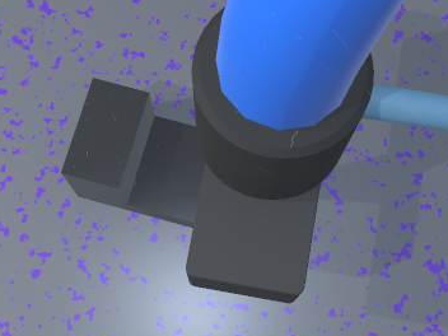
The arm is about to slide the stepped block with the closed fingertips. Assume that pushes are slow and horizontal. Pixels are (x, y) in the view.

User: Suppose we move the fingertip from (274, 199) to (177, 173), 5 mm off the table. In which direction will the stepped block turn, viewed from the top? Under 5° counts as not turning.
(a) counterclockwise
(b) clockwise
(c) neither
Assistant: c
